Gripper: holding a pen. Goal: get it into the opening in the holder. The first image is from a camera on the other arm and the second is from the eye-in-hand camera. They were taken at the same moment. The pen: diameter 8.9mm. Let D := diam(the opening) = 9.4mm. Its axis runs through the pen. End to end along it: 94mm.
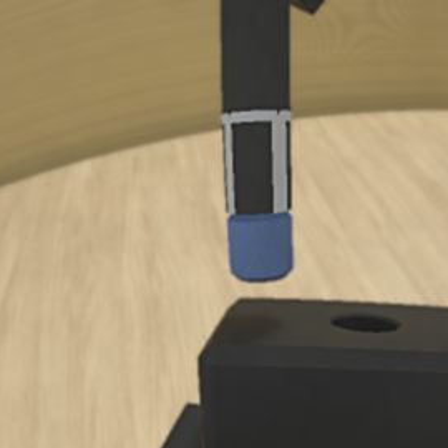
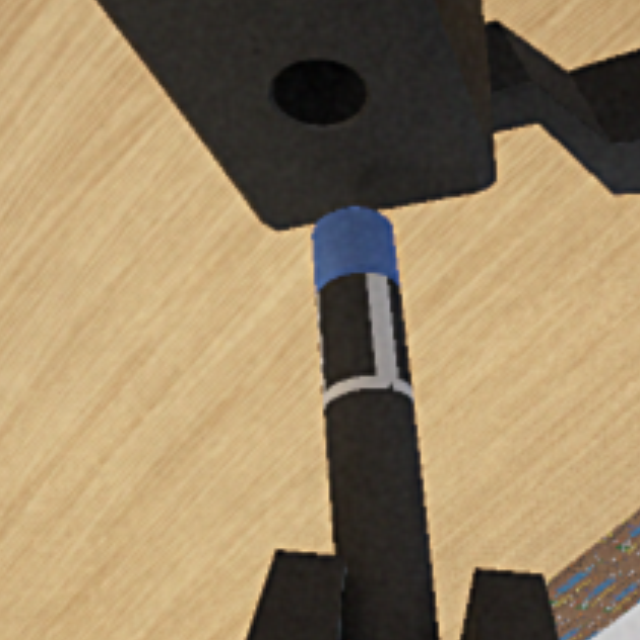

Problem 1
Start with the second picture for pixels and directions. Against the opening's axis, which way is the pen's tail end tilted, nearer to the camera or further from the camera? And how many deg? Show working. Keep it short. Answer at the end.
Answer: If it were straight, the pen would be seen about 51° from end-on
It's seen about 52° from end-on
Its tail end leans 52 - 51 = 1° further from the camera, so its leading end points nearer to the camera
Final answer: 1 deg further
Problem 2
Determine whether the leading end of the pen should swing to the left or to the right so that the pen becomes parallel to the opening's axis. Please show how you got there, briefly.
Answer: Leading end at (351, 226)
30 mm back along its center line: (375, 479)
If it were straight, that would be at (340, 477)
The difference has a component of 35.9 px to the right
At about 10.62 px/mm, that's 35.9 / 10.62 = 3.4 mm
Its tail end leans asin(3.4 / 30) = 7° that way, so its leading end points to the left
Final answer: Right
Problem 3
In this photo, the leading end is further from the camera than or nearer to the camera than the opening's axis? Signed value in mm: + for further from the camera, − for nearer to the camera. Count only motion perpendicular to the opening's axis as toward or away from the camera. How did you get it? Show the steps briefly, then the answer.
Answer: The second picture: leading end at (351, 226), opening at (319, 96)
The first picture: leading end at (262, 276), opening at (365, 322)
Let g be the gap along the axis, d the offset away from the second picture's camera, and s the offset to the right in the second picture
s ≈ 4.3 mm
In the second picture it looks 14.1 mm out along the axis: 0.68 g + 0.73 d - 0.02 s = 14.1
In the first picture it looks 5.4 mm out along the axis: 0.97 g + 0.07 d - 0.25 s = 5.4
Solving: g = 5.7 mm, d = 14.2 mm
Final answer: 14.2
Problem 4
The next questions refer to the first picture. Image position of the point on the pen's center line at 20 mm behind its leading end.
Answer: (256, 131)
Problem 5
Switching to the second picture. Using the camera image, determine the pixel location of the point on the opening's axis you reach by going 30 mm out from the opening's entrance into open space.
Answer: (298, 345)
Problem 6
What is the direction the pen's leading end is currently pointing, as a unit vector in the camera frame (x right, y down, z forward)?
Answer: [-0.08, -0.95, 0.30]
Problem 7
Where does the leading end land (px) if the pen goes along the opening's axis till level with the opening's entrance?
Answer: (353, 188)
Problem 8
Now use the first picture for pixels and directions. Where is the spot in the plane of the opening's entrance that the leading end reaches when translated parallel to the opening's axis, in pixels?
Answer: (261, 315)
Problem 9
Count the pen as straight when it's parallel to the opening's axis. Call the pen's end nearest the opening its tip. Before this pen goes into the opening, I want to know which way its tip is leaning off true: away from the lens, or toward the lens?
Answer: Away from the lens
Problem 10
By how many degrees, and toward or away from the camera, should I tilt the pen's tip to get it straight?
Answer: 6 degrees, toward the camera.
